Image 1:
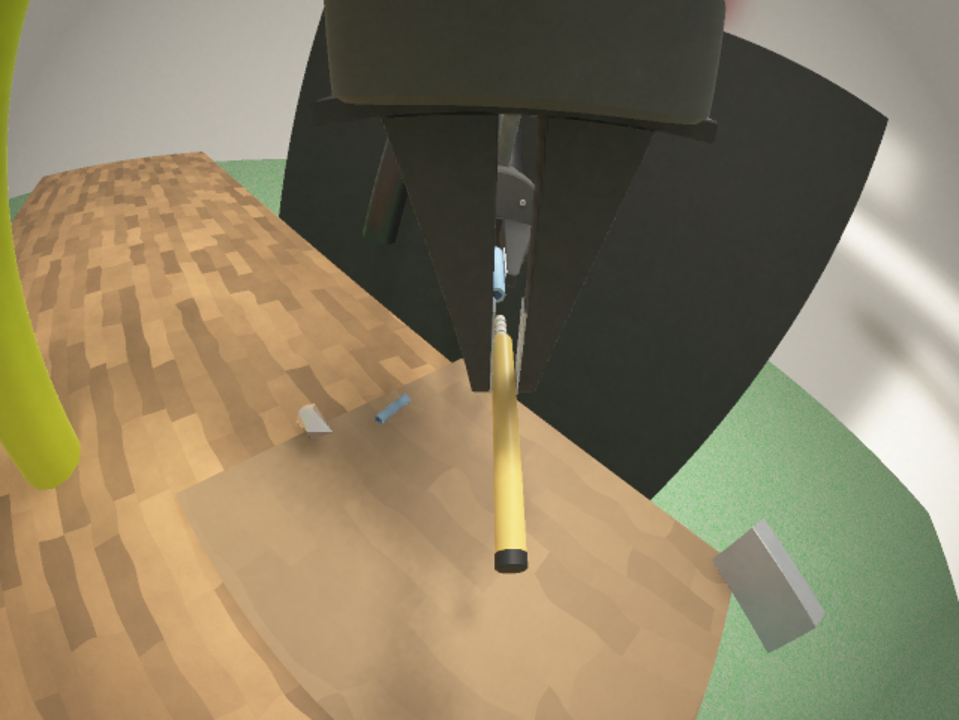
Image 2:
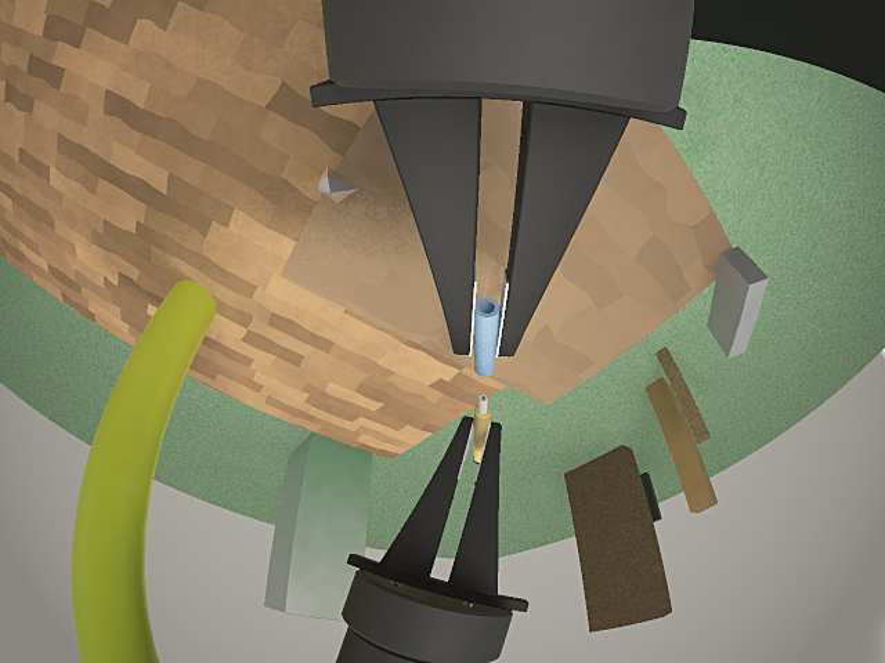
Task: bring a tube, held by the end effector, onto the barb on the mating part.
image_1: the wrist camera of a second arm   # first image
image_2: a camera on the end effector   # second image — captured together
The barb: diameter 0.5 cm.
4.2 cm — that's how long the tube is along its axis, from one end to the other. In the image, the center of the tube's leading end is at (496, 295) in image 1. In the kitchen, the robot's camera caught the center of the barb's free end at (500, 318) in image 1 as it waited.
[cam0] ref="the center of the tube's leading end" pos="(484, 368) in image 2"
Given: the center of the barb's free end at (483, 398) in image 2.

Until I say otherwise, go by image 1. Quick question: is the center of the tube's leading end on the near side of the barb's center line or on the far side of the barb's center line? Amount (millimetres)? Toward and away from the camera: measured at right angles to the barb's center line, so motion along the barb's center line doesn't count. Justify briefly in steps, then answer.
Image 1: leading end at (496, 295), barb at (500, 318)
Image 2: leading end at (484, 368), barb at (483, 398)
Let g be the gap along the axis, d the offset away from image 1's camera, and s the offset to the right in image 1
s ≈ -1.2 mm
In image 1 it looks 11.3 mm out along the axis: 0.62 g - 0.79 d = 11.3
In image 2 it looks 13.1 mm out along the axis: 0.44 g + 0.87 d - 0.22 s = 13.1
Solving: g = 22.5 mm, d = 3.4 mm
=> Far side, 3.4 mm
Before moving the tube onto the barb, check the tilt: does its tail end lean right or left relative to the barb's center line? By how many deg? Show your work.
Leading end at (496, 295)
30 mm back along its center line: (494, 264)
If it were straight, that would be at (494, 264)
The difference has a component of 0.3 px right
At about 1.82 px/mm, that's 0.3 / 1.82 = 0.2 mm
Its tail end leans asin(0.2 / 30) = 0° that way
=> 0°
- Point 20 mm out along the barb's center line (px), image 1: (498, 292)
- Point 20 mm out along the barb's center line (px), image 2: (484, 378)
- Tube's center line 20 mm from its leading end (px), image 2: (485, 342)
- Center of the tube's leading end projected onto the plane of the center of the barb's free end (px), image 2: (482, 391)
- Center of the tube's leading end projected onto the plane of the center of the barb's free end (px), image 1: (497, 324)
